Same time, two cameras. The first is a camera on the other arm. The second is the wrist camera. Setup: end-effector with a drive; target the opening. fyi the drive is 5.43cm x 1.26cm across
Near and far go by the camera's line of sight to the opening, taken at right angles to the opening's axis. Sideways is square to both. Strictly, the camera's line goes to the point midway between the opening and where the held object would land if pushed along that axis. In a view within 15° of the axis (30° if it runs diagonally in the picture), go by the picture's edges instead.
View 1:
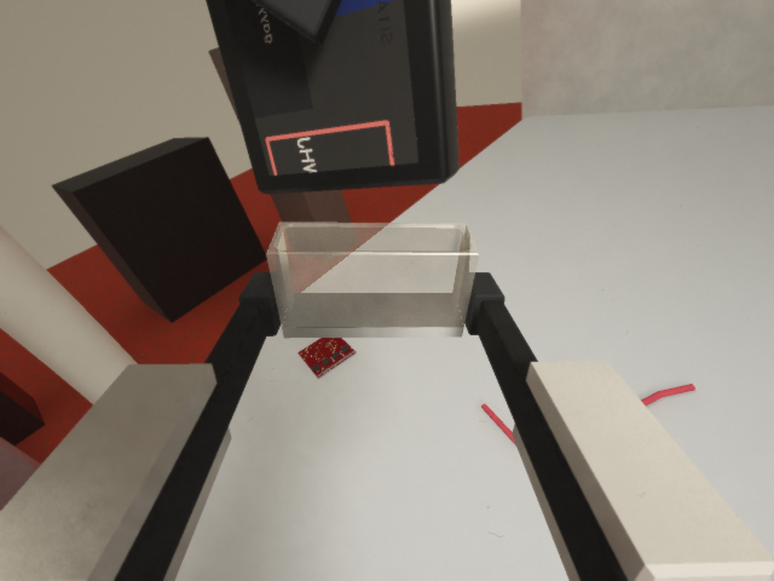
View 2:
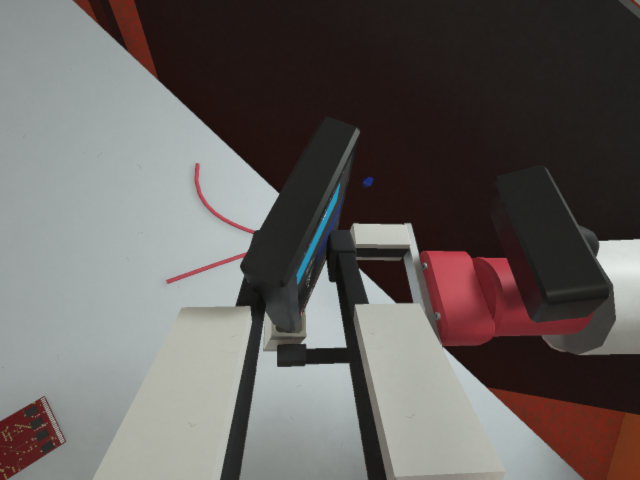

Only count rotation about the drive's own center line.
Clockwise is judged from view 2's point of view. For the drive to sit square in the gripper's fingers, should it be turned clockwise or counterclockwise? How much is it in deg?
24° counterclockwise

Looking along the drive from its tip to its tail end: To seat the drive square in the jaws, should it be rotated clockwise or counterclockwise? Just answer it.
Clockwise

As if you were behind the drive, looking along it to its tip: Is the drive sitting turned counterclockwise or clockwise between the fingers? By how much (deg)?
24° clockwise

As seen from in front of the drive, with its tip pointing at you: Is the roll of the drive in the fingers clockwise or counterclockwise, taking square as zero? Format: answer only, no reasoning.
Counterclockwise
